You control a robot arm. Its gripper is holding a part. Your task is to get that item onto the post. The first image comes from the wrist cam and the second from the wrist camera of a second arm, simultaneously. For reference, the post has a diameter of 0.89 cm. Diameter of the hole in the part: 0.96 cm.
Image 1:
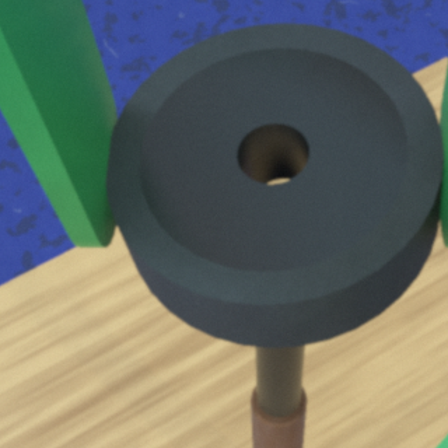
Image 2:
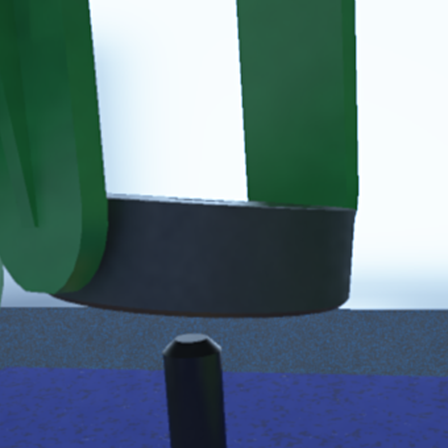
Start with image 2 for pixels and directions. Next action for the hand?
Swing the part's tail end 6 degrees left and 3 degrees to the near side, pivoting on its lower end. Move the part 1.5 mm left and 1.8 mm to the far side. Then guide it straight on.
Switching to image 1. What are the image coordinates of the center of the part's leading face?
[283, 207]
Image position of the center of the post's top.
[282, 245]
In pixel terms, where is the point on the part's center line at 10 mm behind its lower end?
[275, 168]
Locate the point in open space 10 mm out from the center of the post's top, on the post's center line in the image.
[282, 212]
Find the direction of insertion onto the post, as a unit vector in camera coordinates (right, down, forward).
[-0.05, 0.45, 0.89]
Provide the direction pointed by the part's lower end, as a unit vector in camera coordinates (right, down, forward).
[0.06, 0.48, 0.87]
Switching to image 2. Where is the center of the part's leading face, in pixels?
[198, 292]
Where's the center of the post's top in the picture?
[190, 337]
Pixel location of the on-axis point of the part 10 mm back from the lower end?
[200, 224]
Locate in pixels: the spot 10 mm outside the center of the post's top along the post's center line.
[186, 272]
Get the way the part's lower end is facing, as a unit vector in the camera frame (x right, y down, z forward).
[-0.06, 0.98, 0.20]
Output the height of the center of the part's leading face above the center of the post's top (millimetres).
7.2
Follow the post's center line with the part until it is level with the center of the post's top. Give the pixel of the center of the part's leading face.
[201, 339]
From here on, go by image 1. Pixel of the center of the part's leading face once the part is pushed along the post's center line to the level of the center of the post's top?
[282, 231]
